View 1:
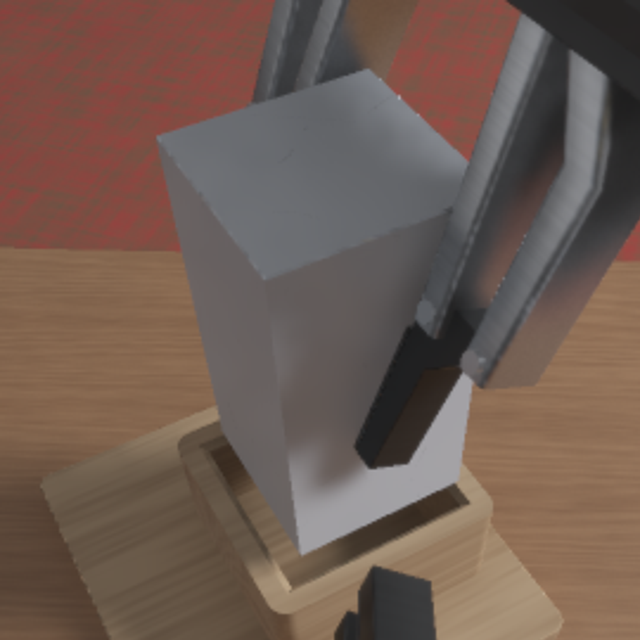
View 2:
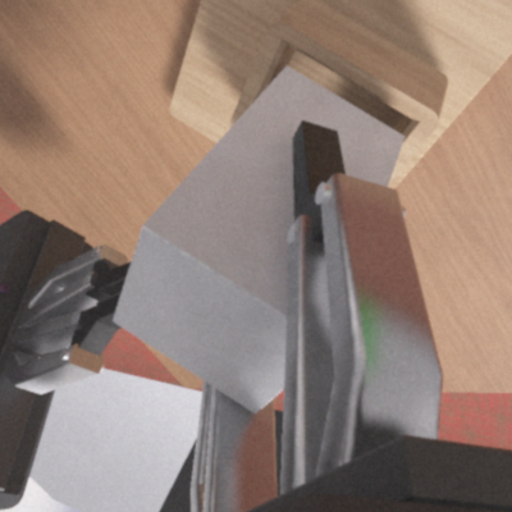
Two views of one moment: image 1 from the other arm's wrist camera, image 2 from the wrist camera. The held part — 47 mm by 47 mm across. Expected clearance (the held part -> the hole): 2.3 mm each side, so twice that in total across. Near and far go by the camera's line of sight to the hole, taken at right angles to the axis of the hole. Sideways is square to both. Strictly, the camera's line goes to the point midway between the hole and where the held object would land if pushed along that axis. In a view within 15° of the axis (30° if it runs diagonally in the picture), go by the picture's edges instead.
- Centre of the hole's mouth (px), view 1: (331, 473)
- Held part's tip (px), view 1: (337, 456)
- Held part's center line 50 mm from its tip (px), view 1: (330, 312)
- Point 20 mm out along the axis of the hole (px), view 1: (328, 425)
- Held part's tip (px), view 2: (316, 146)
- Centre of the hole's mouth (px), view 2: (316, 135)
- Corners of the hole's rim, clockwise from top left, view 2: (284, 46), (412, 122), (343, 210), (238, 145)
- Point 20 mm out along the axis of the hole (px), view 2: (299, 163)
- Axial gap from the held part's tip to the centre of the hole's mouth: 6.2 mm
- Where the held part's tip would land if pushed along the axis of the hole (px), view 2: (321, 138)
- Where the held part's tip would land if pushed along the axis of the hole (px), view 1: (338, 470)
